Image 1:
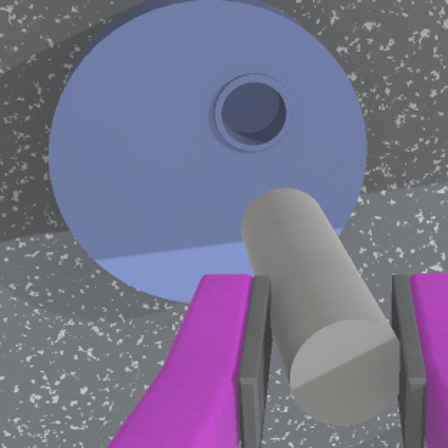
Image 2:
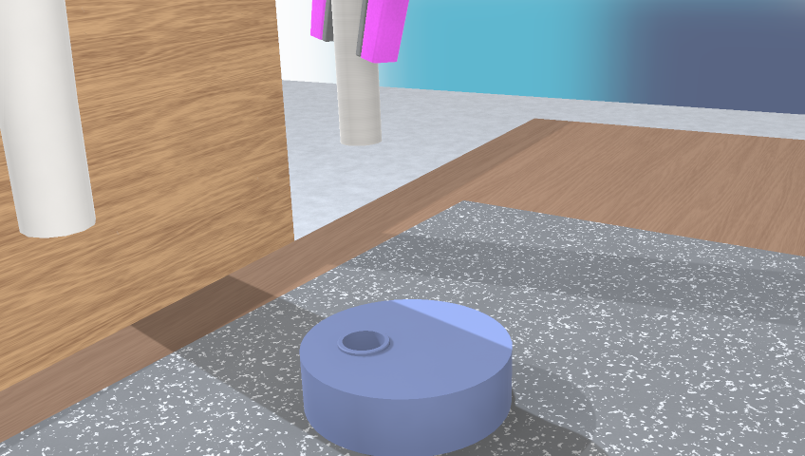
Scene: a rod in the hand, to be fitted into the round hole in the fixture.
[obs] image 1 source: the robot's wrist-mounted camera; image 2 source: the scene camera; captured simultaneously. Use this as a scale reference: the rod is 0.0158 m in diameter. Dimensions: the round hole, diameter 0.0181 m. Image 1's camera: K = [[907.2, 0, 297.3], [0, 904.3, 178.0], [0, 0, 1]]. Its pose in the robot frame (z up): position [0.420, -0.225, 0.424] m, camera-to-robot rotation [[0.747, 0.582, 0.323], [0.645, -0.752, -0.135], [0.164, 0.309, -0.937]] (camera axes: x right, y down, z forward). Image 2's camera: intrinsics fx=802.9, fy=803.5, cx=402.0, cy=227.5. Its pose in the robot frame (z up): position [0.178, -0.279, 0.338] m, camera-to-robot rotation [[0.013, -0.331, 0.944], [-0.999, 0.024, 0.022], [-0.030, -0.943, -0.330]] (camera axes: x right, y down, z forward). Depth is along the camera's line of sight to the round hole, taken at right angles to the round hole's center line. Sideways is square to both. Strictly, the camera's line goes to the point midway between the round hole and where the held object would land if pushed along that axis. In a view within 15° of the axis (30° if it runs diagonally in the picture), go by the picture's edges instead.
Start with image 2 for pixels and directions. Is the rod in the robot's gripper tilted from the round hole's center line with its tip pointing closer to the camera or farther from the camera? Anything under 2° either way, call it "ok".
ok
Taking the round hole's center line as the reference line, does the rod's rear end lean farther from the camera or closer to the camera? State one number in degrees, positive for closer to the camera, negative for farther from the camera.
-1
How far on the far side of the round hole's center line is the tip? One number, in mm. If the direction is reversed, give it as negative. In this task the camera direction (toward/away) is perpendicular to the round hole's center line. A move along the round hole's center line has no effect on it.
-3.8
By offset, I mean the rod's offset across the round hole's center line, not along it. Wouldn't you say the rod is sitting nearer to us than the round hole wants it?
Yes
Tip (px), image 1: (283, 227)
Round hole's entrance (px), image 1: (254, 114)
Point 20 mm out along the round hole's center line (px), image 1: (263, 133)
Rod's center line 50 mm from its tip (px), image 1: (343, 360)
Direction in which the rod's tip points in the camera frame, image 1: [-0.18, -0.31, 0.93]
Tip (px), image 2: (361, 141)
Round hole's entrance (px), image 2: (363, 340)
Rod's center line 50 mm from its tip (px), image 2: (353, 5)
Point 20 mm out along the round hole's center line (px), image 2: (361, 296)
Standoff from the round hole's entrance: 86.3 mm
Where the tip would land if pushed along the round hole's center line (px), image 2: (371, 344)
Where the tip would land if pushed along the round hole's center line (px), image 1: (236, 115)
